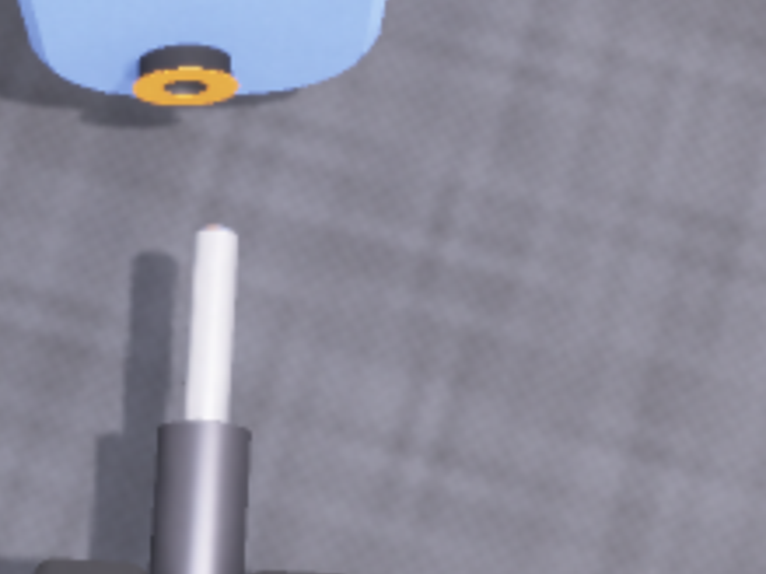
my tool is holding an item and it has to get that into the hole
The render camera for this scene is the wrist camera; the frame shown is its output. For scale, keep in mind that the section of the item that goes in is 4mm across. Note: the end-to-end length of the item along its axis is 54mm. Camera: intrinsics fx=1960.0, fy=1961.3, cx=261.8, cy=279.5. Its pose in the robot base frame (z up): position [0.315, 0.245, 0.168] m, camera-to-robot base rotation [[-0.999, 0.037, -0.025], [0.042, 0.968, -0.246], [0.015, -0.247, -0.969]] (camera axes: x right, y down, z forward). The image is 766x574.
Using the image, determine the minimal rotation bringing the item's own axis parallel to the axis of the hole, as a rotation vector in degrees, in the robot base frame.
[0, 0, 5]
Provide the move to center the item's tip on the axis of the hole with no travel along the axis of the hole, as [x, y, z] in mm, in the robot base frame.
[2.3, 0.0, -0.4]
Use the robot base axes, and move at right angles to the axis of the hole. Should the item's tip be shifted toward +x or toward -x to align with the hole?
+x
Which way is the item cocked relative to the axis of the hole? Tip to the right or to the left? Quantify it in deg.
5.3° right
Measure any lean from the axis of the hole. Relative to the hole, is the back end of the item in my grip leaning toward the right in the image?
No
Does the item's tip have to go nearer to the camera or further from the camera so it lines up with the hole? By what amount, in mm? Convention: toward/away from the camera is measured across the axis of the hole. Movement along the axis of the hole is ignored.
0.4 mm further
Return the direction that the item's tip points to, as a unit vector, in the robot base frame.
[-0.09, -1.00, 0.00]
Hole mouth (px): (185, 87)
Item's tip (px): (216, 230)
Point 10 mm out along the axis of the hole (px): (189, 193)
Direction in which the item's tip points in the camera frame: [0.05, -0.97, 0.25]
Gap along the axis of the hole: 13.6 mm
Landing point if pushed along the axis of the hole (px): (211, 85)
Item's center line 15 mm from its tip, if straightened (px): (222, 396)
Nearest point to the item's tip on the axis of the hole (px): (190, 232)
